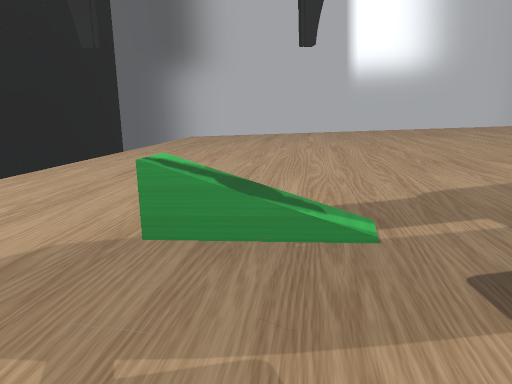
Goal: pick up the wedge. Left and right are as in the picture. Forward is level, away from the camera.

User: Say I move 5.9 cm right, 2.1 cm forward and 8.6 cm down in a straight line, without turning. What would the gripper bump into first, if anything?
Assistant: The wedge
